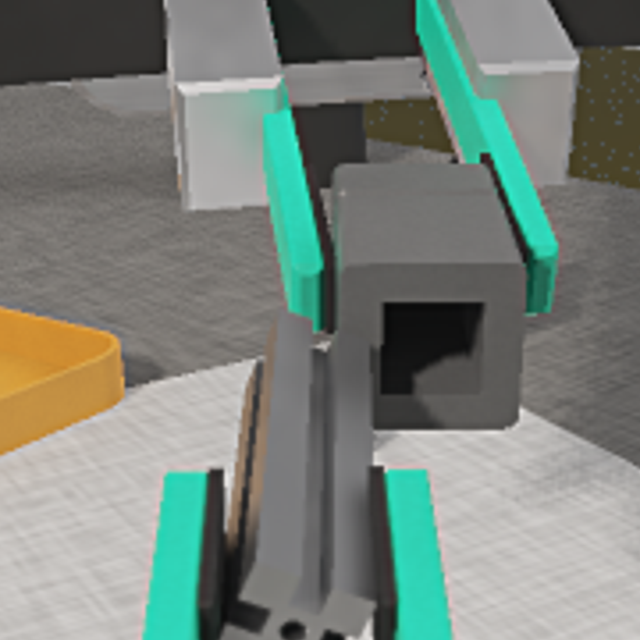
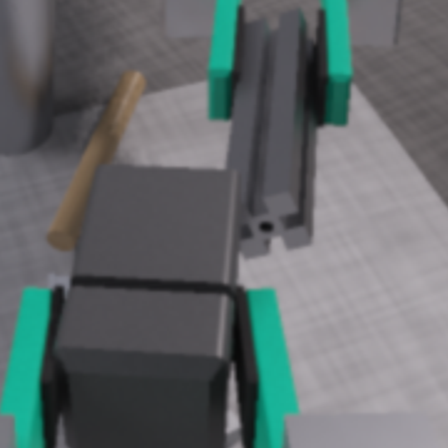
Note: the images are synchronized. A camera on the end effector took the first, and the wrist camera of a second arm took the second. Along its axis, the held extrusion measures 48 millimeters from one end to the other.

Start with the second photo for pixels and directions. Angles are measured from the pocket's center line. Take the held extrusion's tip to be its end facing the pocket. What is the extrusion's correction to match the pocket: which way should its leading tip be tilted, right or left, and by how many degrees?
Right, 2 degrees

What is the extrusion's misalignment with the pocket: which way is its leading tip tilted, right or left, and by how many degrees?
Left, 2 degrees

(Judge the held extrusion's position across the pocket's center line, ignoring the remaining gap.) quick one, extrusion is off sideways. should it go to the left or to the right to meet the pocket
to the left

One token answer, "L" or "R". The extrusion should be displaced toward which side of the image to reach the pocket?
L

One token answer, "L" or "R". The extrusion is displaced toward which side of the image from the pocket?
R
